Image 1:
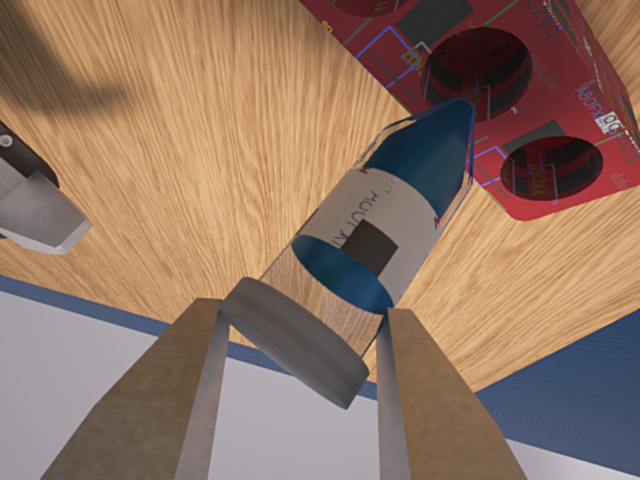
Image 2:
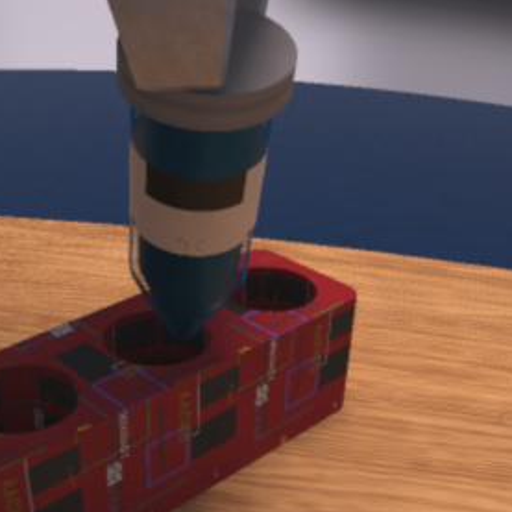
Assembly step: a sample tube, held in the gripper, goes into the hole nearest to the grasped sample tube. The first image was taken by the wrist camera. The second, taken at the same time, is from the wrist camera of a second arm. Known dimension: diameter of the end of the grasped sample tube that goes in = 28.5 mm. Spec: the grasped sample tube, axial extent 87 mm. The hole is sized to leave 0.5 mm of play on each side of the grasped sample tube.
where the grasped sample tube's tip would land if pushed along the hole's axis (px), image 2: [182, 339]
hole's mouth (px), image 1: [473, 80]

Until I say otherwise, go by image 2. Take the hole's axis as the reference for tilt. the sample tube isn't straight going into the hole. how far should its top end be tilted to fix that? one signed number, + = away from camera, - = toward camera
+22°
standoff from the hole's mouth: 3.2 mm

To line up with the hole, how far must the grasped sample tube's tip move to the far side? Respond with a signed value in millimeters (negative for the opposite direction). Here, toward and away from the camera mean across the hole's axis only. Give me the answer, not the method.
1.7

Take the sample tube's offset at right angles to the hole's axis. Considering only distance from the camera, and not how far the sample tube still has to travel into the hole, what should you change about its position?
Move it farther from the camera
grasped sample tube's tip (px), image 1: [463, 107]
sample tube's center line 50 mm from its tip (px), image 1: [373, 230]
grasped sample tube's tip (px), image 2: [182, 329]
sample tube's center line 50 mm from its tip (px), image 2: [194, 187]
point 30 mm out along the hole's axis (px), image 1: [468, 152]
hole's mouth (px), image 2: [156, 336]
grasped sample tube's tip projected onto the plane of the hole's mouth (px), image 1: [463, 100]
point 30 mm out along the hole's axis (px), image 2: [155, 233]

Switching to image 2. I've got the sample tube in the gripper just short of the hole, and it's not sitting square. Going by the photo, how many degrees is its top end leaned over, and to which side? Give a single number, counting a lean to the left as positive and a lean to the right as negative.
-3°

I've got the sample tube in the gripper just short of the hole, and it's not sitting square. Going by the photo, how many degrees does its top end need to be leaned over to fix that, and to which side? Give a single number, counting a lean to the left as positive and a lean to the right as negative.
3°

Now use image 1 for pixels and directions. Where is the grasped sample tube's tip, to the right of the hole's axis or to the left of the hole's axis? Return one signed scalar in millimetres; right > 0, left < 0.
-2.2

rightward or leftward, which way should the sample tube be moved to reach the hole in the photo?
rightward

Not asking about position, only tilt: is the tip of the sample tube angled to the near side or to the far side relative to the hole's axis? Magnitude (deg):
near side, 1 degree

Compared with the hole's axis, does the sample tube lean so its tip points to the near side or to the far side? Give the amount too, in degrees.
near side, 1 degree

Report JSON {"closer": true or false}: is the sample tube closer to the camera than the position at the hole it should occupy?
{"closer": false}
